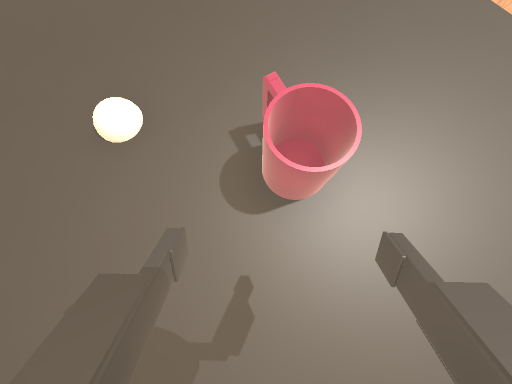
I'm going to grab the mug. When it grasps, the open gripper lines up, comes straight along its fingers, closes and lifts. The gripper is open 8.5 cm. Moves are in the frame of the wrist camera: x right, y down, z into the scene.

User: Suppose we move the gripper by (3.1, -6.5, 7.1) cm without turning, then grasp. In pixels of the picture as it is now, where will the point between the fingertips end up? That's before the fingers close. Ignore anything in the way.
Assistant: (313, 134)

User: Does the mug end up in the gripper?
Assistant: Yes
